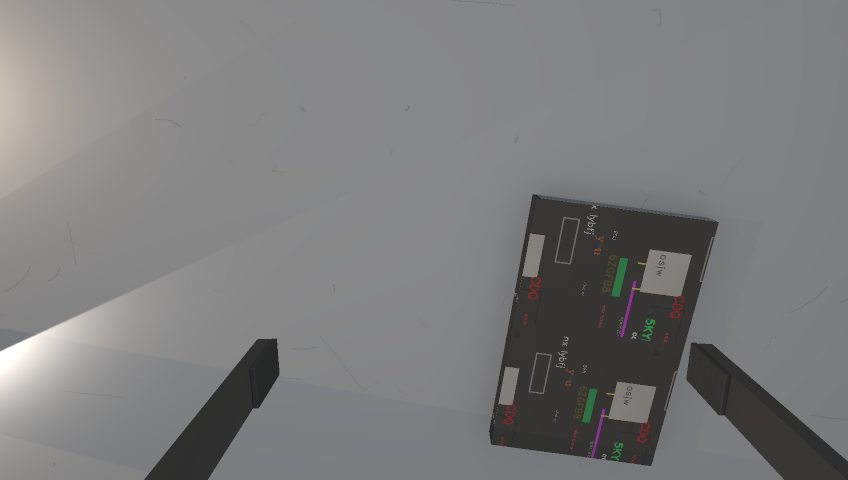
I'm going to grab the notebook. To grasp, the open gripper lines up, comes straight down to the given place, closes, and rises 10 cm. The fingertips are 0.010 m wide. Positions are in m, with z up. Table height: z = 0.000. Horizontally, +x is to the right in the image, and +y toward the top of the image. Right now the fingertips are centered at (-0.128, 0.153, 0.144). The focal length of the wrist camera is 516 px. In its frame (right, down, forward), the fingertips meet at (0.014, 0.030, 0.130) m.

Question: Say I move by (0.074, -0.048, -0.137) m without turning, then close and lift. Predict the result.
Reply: It's held firmly, and lifts cleanly.
